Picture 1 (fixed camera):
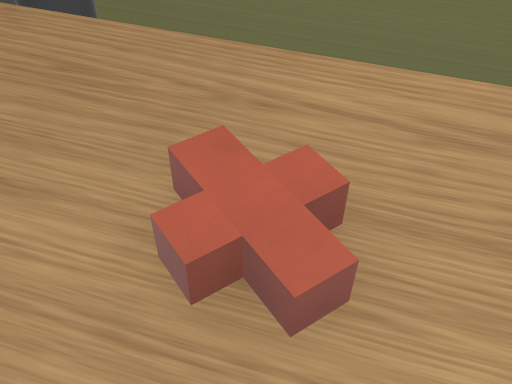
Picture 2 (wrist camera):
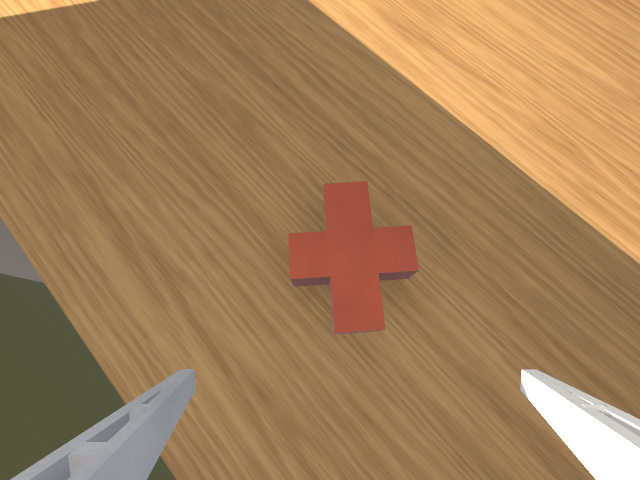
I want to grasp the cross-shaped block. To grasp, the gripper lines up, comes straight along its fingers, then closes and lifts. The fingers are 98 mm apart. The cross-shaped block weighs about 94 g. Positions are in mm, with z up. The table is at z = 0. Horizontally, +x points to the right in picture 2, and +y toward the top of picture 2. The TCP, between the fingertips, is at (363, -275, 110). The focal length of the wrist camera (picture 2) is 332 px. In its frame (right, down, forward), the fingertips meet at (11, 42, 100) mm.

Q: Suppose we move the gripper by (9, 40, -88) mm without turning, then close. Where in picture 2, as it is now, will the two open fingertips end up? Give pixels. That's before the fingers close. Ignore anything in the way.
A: (272, 291) and (438, 291)

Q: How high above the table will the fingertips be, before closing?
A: 23 mm

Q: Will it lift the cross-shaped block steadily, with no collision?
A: Yes.

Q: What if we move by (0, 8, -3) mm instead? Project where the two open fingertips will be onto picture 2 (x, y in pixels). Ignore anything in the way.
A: (201, 350) and (511, 350)

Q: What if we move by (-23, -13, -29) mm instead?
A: (159, 410) and (422, 410)

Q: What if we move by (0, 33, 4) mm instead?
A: (202, 268) and (508, 267)

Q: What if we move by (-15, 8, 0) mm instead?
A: (149, 352) and (467, 352)

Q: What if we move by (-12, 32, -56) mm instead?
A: (220, 297) and (419, 296)

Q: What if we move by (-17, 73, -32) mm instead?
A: (201, 200) and (415, 199)

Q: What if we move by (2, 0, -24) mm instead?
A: (225, 372) and (489, 372)
